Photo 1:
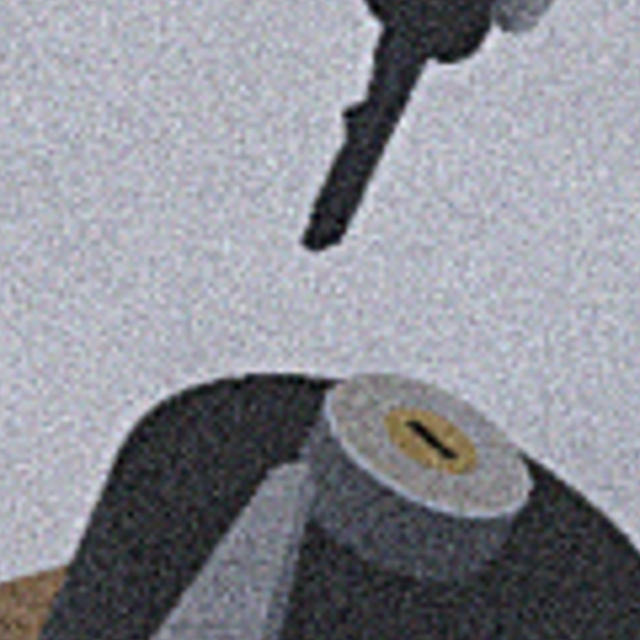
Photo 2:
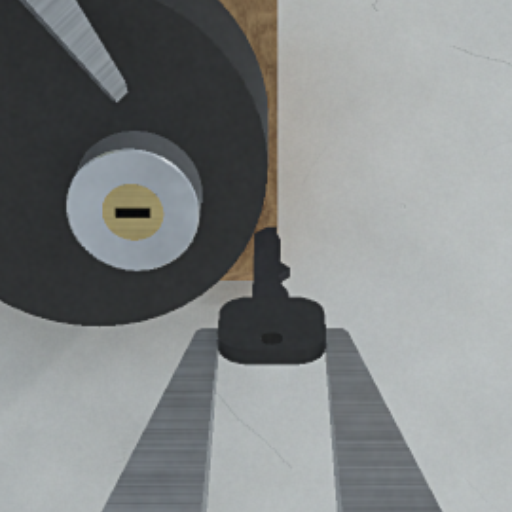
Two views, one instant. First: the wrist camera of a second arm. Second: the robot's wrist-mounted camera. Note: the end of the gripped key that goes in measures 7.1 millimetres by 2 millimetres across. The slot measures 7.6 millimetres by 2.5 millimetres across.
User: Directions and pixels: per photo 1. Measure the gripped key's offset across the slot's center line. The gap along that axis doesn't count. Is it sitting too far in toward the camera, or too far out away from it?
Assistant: Too far out away from it
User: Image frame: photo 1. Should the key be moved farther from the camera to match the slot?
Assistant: No
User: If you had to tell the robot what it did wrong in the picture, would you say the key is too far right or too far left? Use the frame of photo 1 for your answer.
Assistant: I'd say it's too far left.
